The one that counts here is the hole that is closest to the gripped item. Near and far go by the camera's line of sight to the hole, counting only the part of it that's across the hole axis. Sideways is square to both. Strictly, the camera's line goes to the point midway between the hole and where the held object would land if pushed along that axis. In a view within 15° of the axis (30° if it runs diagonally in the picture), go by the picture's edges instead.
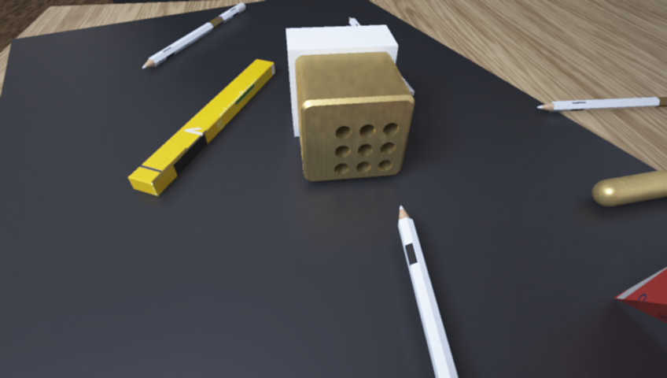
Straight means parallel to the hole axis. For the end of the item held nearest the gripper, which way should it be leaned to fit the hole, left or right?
right
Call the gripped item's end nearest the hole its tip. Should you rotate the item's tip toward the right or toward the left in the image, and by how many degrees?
Toward the left, 3°
